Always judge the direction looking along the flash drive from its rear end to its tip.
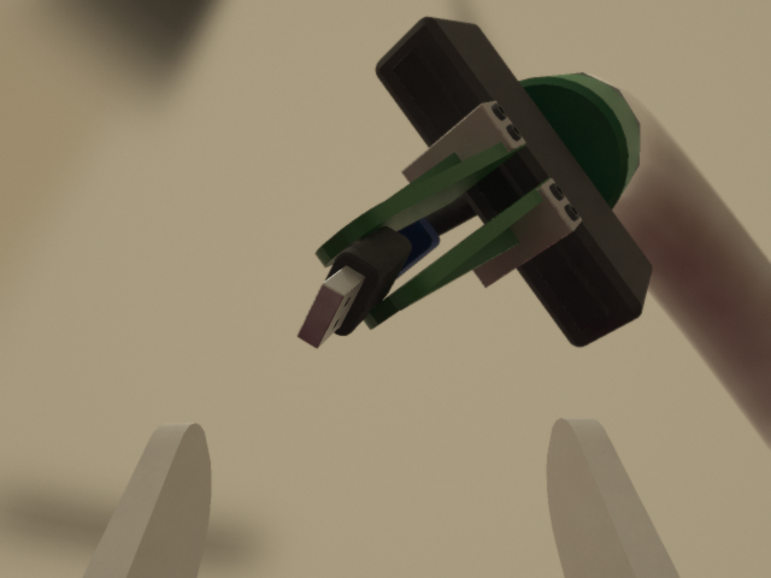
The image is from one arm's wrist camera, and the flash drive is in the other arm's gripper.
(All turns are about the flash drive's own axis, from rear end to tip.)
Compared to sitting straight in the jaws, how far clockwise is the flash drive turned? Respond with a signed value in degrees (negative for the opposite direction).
24
